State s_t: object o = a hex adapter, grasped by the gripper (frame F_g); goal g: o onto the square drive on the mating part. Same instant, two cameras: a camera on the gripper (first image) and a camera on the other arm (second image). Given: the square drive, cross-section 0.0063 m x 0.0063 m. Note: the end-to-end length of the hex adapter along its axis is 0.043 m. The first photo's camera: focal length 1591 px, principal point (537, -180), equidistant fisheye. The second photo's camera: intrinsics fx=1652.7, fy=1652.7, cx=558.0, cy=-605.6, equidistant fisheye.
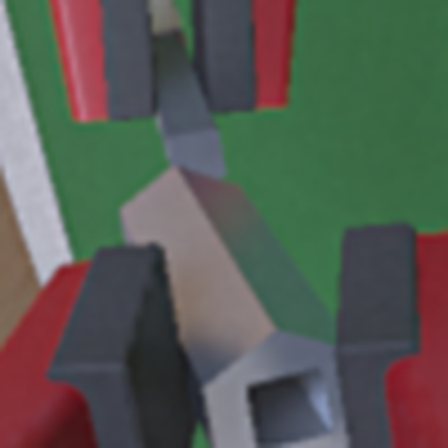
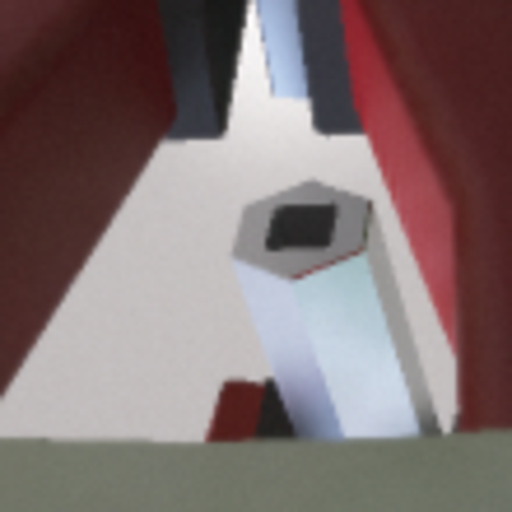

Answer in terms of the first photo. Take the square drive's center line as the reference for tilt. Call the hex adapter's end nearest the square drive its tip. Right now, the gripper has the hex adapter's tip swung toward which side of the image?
Left
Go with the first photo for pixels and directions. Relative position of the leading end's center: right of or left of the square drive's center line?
Left
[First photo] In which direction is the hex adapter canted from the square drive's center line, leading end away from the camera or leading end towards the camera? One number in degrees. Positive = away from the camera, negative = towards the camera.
1
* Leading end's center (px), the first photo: (185, 230)
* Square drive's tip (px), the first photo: (196, 157)
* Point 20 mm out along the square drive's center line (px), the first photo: (218, 222)
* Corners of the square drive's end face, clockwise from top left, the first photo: (166, 137), (217, 128), (226, 176), (175, 186)
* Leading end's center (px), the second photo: (301, 226)
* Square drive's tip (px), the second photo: (311, 77)
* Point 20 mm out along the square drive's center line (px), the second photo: (339, 230)
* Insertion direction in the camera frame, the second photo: [-0.06, -0.96, -0.27]
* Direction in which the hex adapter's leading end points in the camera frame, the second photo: [-0.15, -0.96, -0.24]
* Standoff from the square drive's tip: 19.9 mm
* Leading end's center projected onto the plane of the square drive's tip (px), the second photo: (271, 75)
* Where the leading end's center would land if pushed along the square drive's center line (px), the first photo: (166, 164)
